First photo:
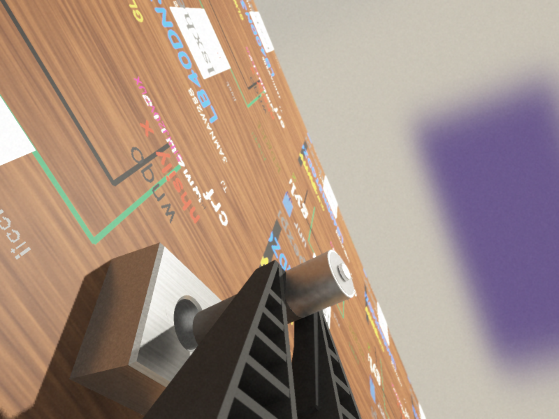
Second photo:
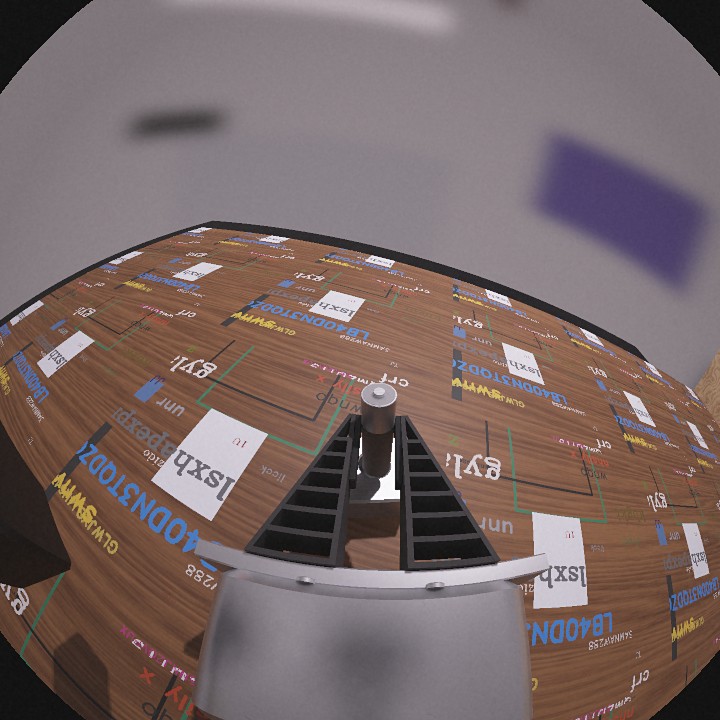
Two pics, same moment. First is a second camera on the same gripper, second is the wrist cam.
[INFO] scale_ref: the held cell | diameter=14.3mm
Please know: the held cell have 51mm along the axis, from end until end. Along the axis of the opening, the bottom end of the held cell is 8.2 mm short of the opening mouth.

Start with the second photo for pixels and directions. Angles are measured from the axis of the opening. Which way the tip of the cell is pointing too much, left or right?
It points too much to the right.

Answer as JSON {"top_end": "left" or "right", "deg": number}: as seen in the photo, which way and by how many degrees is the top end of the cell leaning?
{"top_end": "left", "deg": 10}

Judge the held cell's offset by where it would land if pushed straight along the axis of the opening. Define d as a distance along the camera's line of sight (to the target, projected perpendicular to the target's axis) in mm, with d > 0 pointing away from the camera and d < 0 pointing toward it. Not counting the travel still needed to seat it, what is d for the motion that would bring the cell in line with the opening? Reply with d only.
6.0
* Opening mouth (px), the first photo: [190, 323]
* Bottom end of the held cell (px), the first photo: [207, 332]
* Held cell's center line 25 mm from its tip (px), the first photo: [269, 305]
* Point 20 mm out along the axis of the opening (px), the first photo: [242, 309]
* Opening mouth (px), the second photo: [374, 464]
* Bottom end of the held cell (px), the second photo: [376, 465]
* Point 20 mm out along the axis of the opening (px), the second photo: [382, 443]
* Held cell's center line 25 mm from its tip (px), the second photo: [377, 435]
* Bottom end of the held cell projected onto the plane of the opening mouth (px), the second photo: [373, 473]
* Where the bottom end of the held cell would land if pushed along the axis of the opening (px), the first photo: [186, 337]

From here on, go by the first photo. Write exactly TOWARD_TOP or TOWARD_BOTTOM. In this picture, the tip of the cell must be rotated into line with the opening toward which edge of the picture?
TOWARD_TOP

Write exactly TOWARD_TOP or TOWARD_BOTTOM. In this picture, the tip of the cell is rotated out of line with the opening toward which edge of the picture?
TOWARD_BOTTOM
